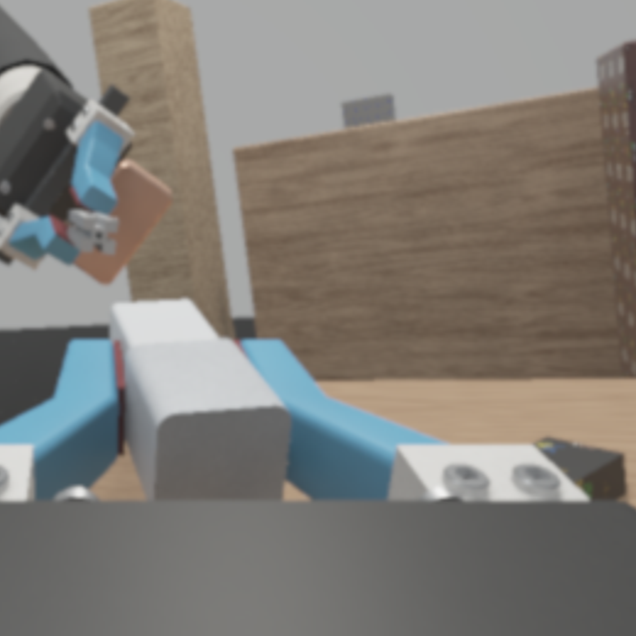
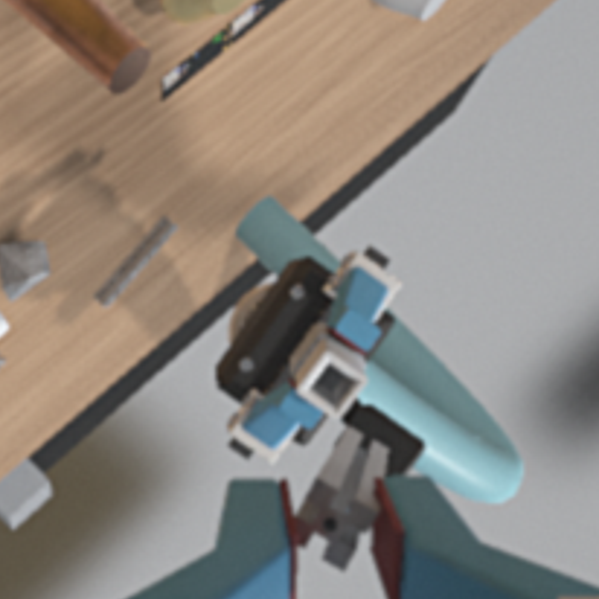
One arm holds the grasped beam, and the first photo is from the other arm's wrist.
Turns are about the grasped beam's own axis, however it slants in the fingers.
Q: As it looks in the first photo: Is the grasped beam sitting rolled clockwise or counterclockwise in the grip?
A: Counterclockwise

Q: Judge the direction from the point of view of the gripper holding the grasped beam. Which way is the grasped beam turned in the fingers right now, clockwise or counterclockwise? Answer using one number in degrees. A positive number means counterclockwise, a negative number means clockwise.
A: -29
